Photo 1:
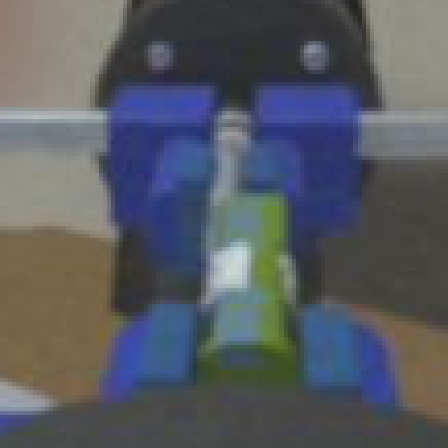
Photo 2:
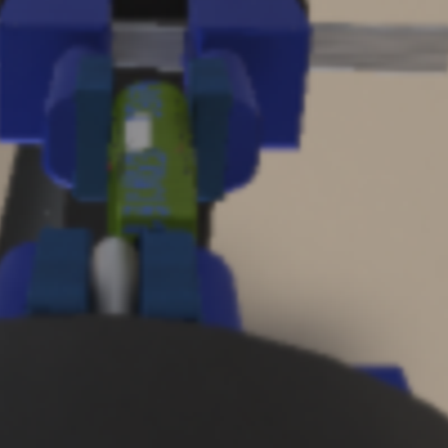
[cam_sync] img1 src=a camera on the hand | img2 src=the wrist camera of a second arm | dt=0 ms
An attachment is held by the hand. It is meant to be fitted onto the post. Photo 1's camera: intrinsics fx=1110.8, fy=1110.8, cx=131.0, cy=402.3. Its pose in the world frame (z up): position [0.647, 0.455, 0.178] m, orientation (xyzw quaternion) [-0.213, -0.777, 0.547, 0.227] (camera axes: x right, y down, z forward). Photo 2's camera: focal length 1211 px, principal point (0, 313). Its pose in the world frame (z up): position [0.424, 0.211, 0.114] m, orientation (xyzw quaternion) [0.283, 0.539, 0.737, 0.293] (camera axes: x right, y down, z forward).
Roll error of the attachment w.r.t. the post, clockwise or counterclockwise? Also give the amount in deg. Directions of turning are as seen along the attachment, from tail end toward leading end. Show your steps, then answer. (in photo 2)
Across its leading end, its midline runs from (114, 274) to (193, 277)
Matched to the post, that would run from (114, 274) to (193, 277)
So it's rolled about 0°
So: 0 degrees

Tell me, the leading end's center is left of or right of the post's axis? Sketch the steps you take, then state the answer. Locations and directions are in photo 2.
Leading end at (154, 275), post at (114, 281)
Gap along the axis ≈ 1.4 mm
Pushed straight on, it lands at (154, 280)
Its miss has a component of 40.0 px right
Scale that way ≈ 8.19 px/mm
Offset = 40.0 / 8.19 = 4.9 mm
So: Right
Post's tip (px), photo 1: (222, 236)
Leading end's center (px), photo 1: (252, 241)
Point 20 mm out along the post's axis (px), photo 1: (218, 279)
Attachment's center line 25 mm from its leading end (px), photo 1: (250, 299)
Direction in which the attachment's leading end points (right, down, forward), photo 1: [0.11, -0.46, 0.88]
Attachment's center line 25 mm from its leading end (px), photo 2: (152, 202)
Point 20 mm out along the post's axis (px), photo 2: (116, 220)
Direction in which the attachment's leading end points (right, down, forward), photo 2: [-0.10, 0.44, -0.89]
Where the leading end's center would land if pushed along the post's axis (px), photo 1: (252, 238)

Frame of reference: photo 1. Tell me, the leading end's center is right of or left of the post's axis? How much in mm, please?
4.9 mm right
